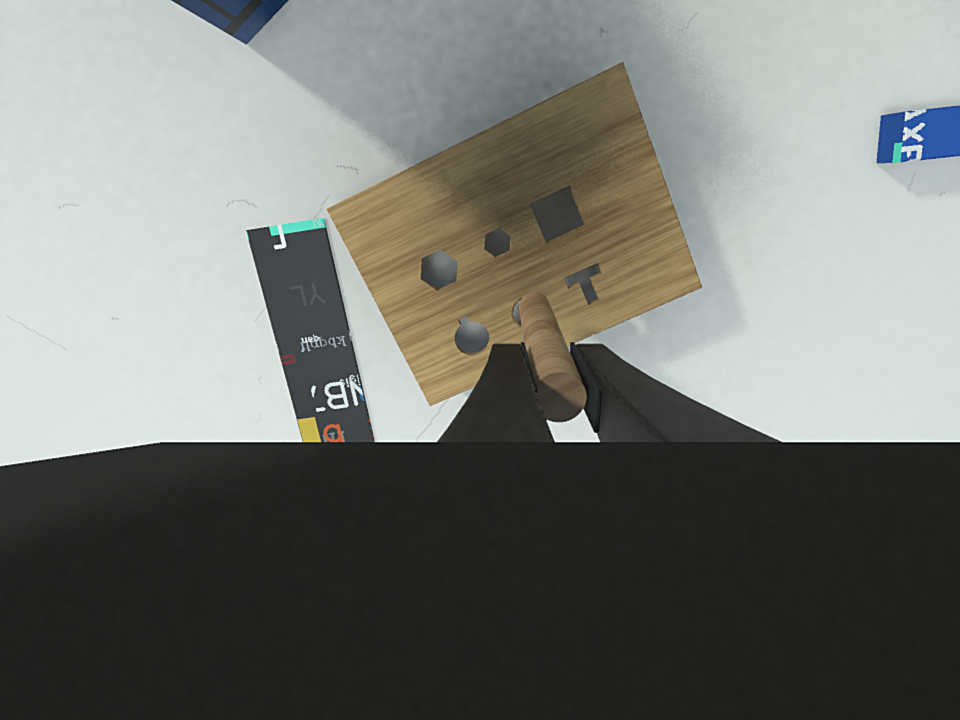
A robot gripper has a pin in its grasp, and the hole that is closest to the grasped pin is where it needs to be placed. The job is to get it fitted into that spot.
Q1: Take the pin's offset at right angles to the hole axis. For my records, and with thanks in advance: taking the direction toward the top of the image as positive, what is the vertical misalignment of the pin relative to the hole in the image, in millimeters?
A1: +5.2 mm

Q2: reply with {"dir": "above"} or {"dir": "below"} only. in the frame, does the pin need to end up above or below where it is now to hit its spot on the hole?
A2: {"dir": "below"}

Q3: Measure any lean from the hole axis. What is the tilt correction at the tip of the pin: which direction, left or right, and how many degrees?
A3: Left, 2°

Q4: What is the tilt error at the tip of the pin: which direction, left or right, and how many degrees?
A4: Right, 2°

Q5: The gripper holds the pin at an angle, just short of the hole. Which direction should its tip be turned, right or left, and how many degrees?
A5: Left, 2 degrees
